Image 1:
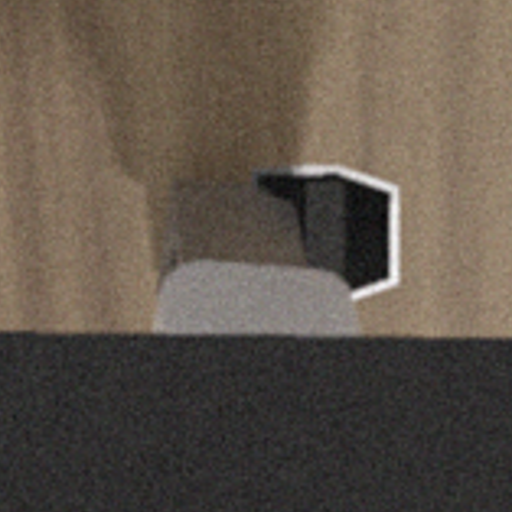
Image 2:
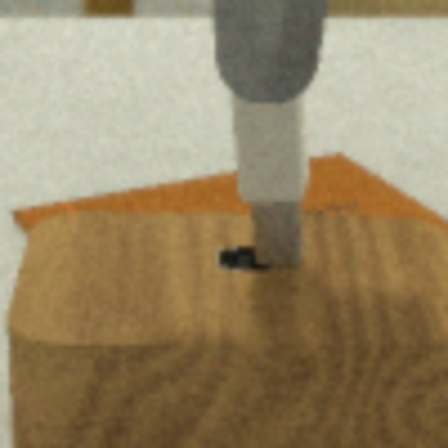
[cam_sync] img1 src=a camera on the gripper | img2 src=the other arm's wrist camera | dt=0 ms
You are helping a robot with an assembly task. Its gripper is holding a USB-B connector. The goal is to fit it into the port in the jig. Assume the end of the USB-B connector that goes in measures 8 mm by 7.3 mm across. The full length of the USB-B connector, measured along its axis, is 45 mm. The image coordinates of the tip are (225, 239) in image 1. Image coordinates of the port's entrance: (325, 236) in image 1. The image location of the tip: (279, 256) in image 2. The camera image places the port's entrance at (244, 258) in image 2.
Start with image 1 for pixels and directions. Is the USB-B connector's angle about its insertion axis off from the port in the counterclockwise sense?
No.
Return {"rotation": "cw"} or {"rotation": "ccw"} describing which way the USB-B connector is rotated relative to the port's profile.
{"rotation": "cw"}
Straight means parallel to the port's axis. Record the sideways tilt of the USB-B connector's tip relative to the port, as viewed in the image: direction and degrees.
Left, 6°
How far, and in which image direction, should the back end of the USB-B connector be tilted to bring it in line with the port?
6° to the left
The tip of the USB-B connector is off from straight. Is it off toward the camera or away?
toward
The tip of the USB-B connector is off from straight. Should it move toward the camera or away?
away
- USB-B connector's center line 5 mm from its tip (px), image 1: (233, 286)
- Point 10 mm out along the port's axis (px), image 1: (326, 327)
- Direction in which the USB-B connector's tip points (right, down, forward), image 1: [-0.11, -0.66, 0.74]
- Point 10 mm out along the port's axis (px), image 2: (246, 203)
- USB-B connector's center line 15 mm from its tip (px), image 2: (273, 171)
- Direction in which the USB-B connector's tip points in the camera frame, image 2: [0.04, 0.93, 0.36]
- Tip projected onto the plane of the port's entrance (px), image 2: (279, 259)
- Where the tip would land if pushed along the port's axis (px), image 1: (226, 234)
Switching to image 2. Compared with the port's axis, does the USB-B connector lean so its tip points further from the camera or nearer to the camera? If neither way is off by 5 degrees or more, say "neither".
neither
